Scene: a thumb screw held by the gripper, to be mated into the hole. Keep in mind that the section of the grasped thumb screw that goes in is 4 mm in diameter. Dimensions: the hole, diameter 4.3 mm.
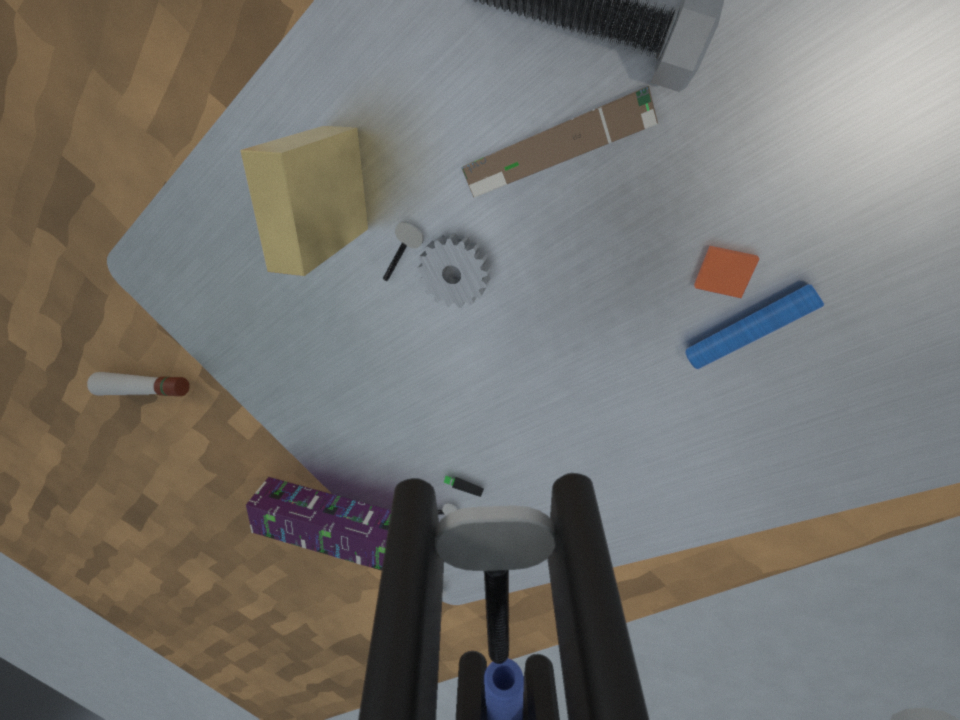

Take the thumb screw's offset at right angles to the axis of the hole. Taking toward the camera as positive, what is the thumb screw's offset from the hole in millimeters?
-2.3 mm

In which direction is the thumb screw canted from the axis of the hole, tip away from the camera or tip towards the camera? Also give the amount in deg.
0.0°

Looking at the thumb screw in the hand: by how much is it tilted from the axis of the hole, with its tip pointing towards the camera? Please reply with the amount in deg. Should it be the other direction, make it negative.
0.0

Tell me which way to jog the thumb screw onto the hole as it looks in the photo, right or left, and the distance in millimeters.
Right, 0.8 millimeters
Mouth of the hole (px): (503, 677)
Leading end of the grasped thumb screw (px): (498, 653)
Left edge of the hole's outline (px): (492, 677)
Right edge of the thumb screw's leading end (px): (509, 653)
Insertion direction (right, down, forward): [0.03, 0.81, 0.59]
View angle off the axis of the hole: 22.1°
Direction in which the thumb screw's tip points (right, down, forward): [0.03, 0.81, 0.59]
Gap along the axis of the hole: 4.4 mm
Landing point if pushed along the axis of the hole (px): (499, 664)
